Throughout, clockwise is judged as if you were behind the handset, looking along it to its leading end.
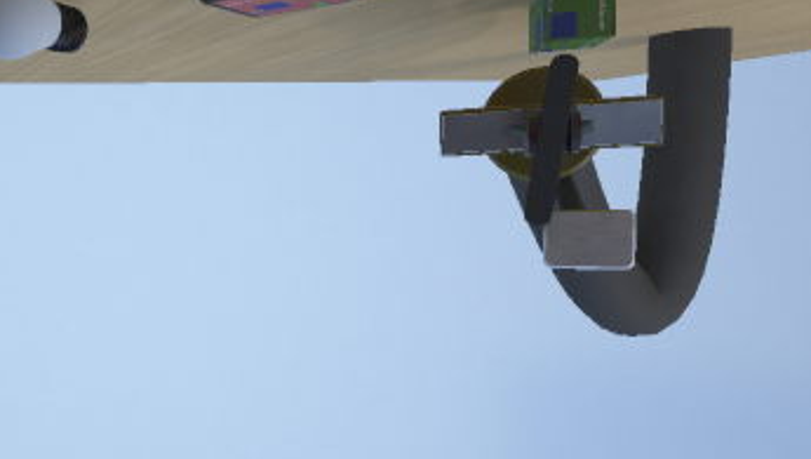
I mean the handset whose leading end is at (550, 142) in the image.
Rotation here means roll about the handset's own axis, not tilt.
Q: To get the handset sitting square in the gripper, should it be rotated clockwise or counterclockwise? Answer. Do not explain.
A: clockwise
